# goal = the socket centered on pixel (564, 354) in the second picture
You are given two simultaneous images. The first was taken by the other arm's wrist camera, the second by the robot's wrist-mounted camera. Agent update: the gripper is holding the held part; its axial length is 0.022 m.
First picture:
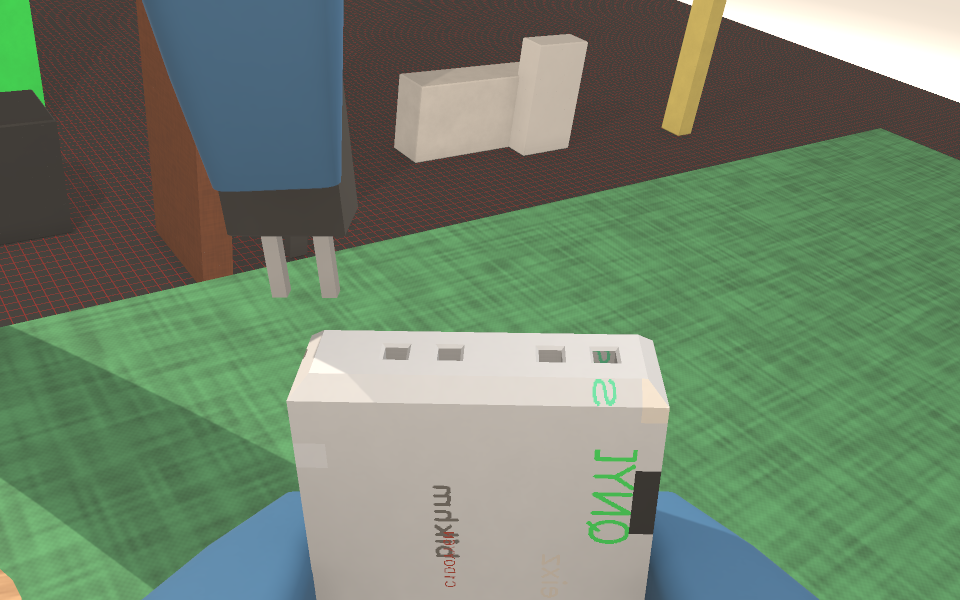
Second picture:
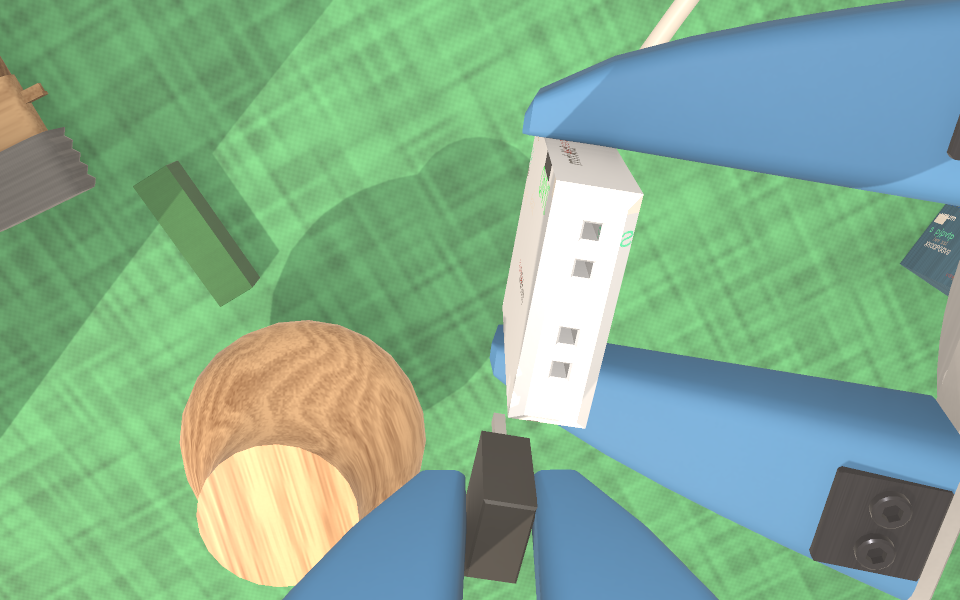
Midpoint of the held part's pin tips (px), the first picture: (306, 293)
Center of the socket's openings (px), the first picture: (422, 351)
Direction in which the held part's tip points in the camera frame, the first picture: [0.03, 0.85, 0.52]
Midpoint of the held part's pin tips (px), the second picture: (494, 433)
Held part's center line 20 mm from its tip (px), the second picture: (499, 533)
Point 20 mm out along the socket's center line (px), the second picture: (579, 437)
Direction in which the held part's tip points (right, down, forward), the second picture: [-0.02, -0.43, 0.90]
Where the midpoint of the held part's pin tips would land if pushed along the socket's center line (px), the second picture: (494, 426)
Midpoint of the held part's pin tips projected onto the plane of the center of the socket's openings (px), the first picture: (308, 310)
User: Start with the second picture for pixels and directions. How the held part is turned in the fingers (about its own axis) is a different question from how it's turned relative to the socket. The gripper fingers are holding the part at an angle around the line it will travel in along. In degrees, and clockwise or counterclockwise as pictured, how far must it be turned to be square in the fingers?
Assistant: 12 degrees, counterclockwise
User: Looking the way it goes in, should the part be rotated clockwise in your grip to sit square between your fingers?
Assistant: No
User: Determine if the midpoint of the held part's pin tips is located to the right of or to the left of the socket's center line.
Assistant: Left
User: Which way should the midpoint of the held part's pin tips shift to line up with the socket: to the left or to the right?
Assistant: Right
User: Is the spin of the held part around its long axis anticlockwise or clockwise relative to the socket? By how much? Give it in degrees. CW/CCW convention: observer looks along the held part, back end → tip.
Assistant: Clockwise, 2°
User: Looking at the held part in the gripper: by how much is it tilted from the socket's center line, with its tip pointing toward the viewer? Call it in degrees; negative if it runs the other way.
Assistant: 2
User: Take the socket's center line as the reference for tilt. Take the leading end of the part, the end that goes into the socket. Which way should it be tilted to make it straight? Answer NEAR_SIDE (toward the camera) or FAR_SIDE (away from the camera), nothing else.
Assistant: FAR_SIDE
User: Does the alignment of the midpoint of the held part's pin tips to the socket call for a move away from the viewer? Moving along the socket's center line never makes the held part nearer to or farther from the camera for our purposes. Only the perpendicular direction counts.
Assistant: No
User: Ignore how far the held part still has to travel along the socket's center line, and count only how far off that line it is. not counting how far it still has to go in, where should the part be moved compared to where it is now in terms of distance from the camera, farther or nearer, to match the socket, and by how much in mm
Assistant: nearer, 10.0 mm
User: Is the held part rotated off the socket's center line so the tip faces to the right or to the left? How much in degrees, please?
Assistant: Left, 1°
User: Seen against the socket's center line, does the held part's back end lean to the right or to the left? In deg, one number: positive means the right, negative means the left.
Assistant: 1
